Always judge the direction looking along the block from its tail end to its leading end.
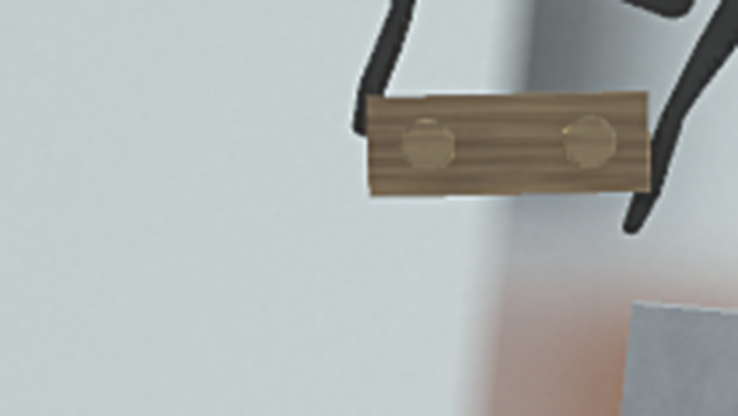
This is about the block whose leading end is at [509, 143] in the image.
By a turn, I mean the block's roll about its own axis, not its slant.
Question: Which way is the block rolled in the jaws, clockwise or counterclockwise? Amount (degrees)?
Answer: Clockwise, 21 degrees
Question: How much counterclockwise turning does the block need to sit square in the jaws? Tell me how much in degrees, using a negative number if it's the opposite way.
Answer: 21
